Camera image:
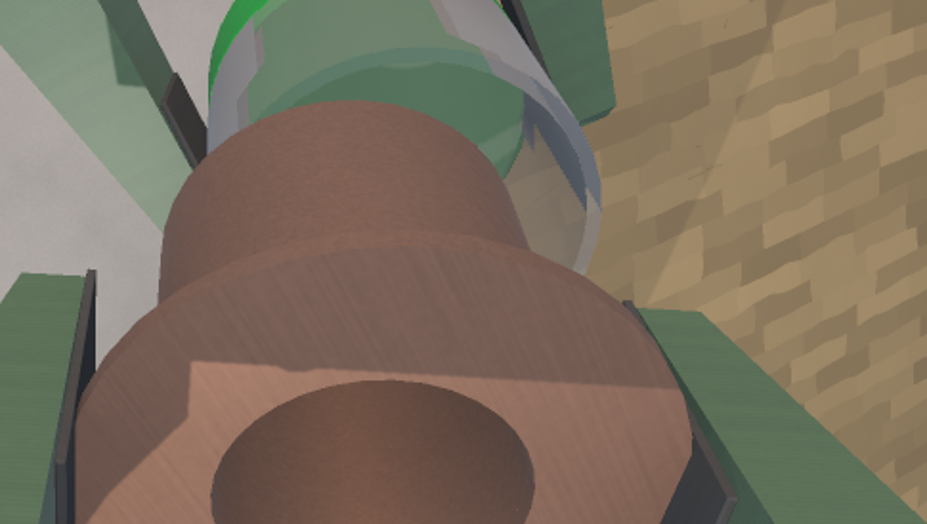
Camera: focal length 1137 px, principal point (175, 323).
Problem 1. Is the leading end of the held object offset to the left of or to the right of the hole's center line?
left
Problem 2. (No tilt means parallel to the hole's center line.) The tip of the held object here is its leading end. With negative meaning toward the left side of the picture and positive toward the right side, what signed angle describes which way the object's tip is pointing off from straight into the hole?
+2°
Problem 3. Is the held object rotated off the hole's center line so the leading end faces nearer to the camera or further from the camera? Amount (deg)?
nearer, 4°
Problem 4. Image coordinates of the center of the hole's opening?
(401, 234)
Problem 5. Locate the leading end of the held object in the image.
(337, 259)
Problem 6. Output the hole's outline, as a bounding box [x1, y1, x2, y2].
[222, 62, 586, 379]
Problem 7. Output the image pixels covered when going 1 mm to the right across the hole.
10.0
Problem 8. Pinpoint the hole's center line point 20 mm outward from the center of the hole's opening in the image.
(433, 346)
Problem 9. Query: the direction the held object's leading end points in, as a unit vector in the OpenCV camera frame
[0.03, -0.62, 0.79]
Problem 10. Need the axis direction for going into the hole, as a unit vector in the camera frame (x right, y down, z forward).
[0.03, -0.55, 0.83]
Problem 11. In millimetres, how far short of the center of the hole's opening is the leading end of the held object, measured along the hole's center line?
4.3 mm
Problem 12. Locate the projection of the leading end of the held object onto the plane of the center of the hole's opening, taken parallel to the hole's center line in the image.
(333, 238)
